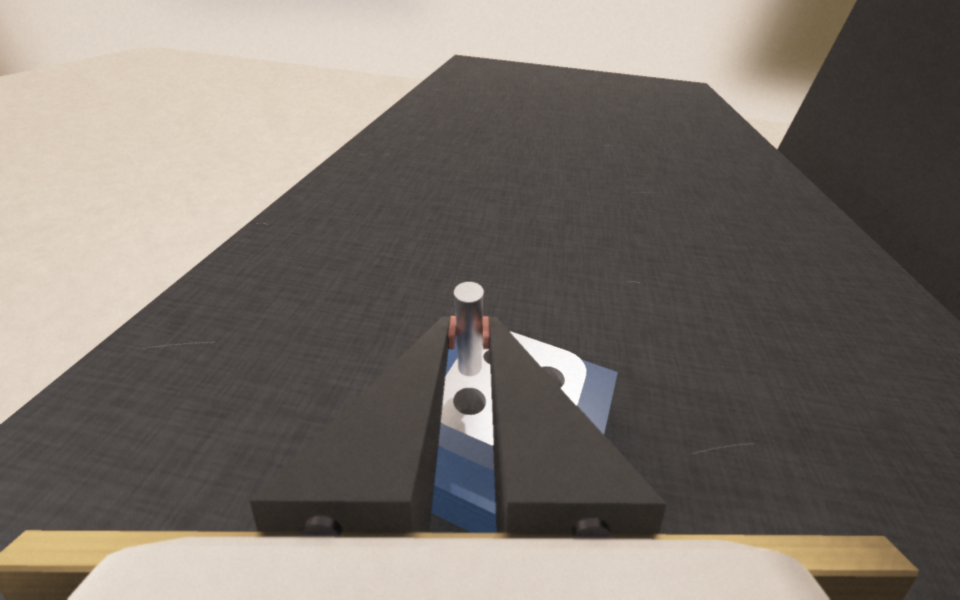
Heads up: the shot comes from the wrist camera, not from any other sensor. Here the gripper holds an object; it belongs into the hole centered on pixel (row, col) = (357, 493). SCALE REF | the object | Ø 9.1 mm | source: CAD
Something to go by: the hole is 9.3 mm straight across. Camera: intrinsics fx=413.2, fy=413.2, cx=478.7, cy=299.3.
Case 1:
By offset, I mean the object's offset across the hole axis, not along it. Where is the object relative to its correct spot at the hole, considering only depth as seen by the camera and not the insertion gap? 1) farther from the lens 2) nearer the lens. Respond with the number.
2

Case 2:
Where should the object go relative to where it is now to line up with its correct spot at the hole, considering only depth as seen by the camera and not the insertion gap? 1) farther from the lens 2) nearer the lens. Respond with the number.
1

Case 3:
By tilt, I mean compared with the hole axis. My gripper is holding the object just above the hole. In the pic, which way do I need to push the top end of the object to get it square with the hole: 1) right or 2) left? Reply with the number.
1

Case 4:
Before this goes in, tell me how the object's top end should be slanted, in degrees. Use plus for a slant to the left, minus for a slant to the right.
-3°

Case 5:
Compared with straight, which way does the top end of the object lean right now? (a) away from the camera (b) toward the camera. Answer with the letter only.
b

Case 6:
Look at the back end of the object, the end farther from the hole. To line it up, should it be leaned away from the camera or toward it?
Away

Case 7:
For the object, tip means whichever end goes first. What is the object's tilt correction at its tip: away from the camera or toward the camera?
The tip needs 4° toward the camera.

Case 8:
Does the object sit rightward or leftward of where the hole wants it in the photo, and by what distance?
Leftward, 9.1 mm

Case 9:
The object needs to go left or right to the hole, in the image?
Right
